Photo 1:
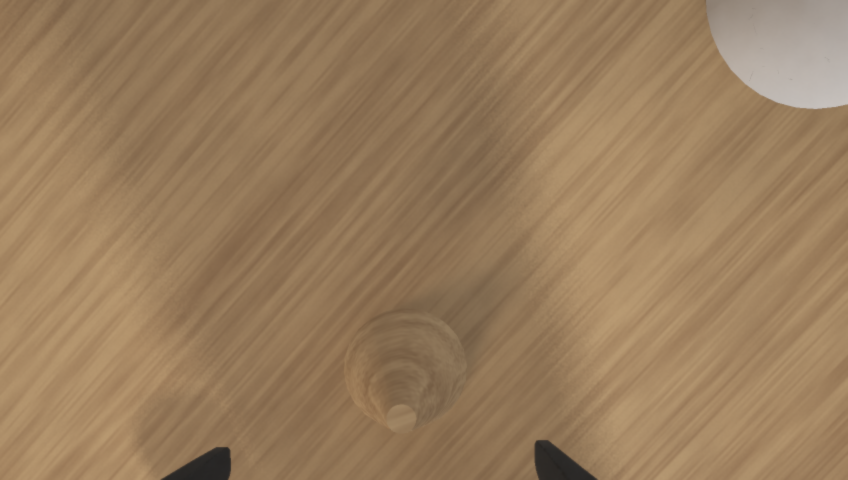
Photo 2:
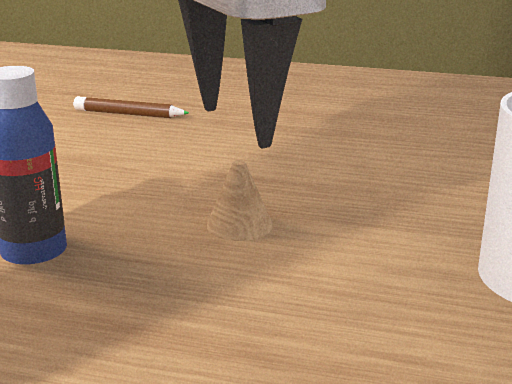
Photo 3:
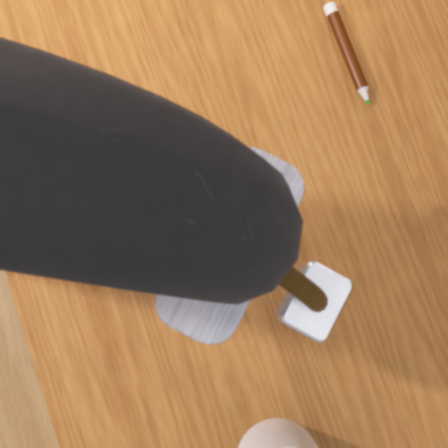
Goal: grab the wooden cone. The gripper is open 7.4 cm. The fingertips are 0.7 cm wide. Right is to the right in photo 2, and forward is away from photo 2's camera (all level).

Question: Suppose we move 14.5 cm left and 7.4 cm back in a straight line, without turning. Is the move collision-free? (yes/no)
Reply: no
